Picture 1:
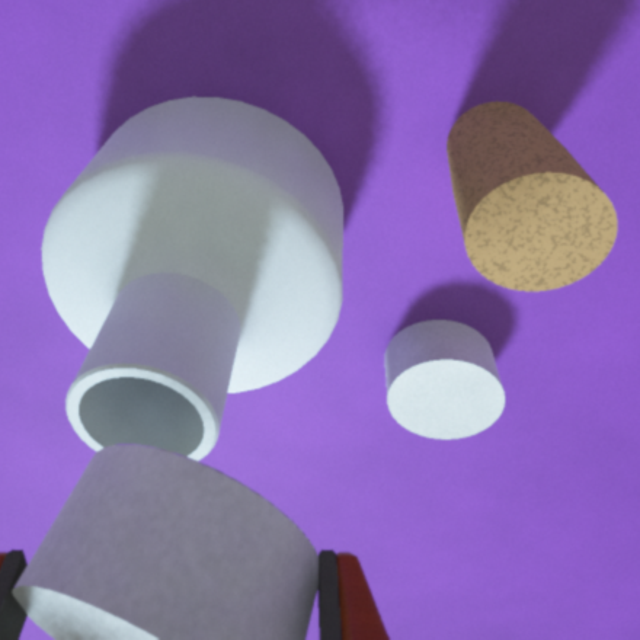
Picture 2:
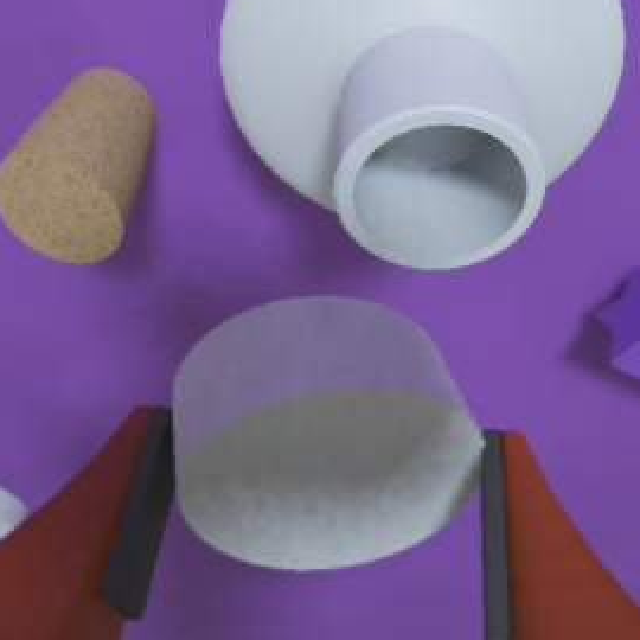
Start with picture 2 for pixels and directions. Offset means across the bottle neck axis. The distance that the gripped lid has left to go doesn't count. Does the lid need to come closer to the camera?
Yes.

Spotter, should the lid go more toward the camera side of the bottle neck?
Yes

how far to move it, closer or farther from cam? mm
closer, 12 mm

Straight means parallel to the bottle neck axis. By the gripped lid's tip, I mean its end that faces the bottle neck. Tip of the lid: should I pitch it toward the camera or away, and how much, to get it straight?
Toward, 9°

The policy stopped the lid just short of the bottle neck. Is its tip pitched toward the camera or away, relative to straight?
Its tip is pitched away from the camera.

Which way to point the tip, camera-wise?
Toward the camera.

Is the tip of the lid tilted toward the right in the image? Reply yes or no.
no

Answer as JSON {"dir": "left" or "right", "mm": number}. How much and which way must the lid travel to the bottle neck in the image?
{"dir": "right", "mm": 14}
